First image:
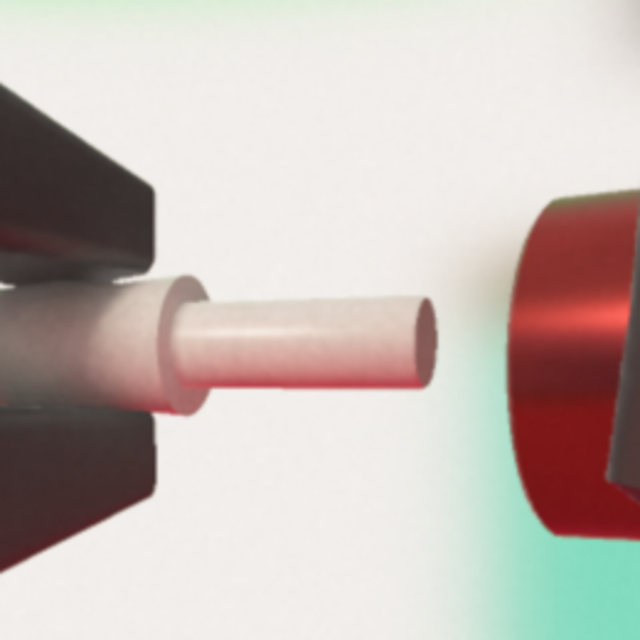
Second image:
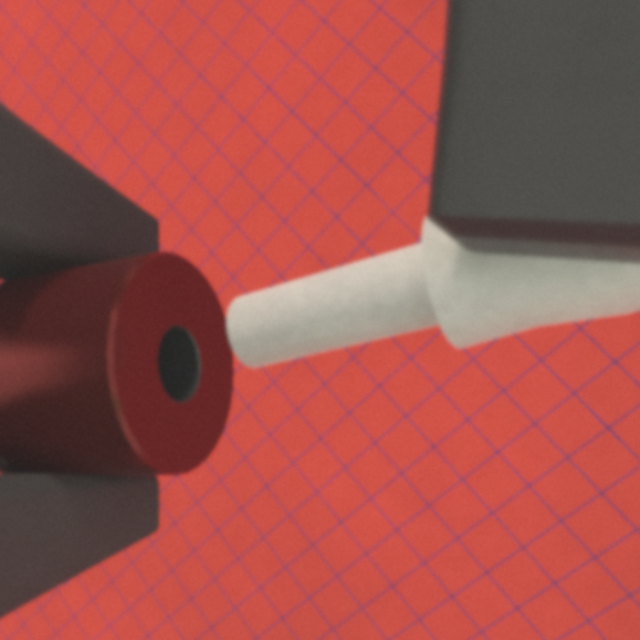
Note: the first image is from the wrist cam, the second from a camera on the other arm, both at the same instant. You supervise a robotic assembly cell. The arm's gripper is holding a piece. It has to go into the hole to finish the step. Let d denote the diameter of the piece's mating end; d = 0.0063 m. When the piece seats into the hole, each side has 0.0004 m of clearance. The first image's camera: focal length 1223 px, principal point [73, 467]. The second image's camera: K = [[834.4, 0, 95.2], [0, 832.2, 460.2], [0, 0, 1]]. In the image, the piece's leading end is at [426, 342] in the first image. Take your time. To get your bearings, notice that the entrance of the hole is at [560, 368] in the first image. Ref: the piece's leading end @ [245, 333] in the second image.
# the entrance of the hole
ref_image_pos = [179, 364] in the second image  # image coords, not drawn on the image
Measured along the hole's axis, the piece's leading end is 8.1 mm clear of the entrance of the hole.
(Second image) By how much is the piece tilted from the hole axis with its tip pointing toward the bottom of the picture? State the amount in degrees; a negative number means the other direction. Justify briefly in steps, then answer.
Tip at [245, 333]
20 mm back along its center line: [485, 269]
If it were straight, that would be at [489, 306]
The difference has a component of 37.1 px toward the top of the picture
At about 13.94 px/mm, that's 37.1 / 13.94 = 2.7 mm
Its tail end leans asin(2.7 / 20) = 8° that way, so its tip points toward the bottom of the picture
Answer: 8
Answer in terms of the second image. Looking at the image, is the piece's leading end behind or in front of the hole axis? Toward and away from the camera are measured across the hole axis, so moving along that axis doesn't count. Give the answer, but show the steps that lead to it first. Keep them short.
The second image: tip at [245, 333], hole at [179, 364]
The first image: tip at [426, 342], hole at [560, 368]
Let g be the gap along the axis, d the offset away from the second image's camera, and s the offset downward in the second image
s ≈ -2.2 mm
In the second image it looks 5.9 mm out along the axis: 0.84 g + 0.55 d + 0.01 s = 5.9
In the first image it looks -2.0 mm across the axis (down is positive): 0.97 d + 0.23 s = -2.0
Solving: g = 8.1 mm, d = -1.5 mm
Answer: in front
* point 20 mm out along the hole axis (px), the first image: [279, 377]
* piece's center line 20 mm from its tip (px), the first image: [156, 346]
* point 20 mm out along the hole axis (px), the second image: [388, 345]
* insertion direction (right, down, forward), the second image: [-0.77, 0.00, 0.63]
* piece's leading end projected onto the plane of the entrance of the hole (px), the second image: [168, 341]
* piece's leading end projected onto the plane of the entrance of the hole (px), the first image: [551, 337]
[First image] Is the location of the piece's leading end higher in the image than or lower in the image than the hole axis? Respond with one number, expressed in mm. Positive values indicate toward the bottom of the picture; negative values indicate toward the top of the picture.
-2.0
